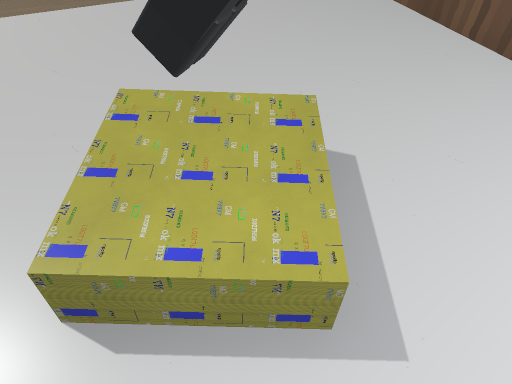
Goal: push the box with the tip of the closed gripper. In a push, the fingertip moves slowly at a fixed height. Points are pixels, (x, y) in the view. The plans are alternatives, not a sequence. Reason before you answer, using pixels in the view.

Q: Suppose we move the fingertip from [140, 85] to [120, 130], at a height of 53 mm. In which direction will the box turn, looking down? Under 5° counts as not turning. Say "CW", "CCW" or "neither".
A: Center of mass: [209, 190]
Looking along the push, its line passes 76 mm right of the center of mass.
Pushing on the right turns it counterclockwise.
Answer: CCW

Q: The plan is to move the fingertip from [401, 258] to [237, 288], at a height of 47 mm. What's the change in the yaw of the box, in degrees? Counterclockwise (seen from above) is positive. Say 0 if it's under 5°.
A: Center of mass: [209, 190]
Looking along the push, its line passes 101 mm left of the center of mass.
Pushing on the left turns it clockwise.
Answer: -24

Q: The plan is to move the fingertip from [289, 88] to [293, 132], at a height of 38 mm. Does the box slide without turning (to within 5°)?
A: Center of mass: [209, 190]
Looking along the push, its line passes 70 mm left of the center of mass.
Pushing on the left turns it clockwise.
Answer: No

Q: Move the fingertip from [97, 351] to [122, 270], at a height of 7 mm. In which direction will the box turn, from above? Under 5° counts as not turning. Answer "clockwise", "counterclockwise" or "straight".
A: Center of mass: [209, 190]
Looking along the push, its line passes 58 mm left of the center of mass.
Pushing on the left turns it clockwise.
Answer: clockwise
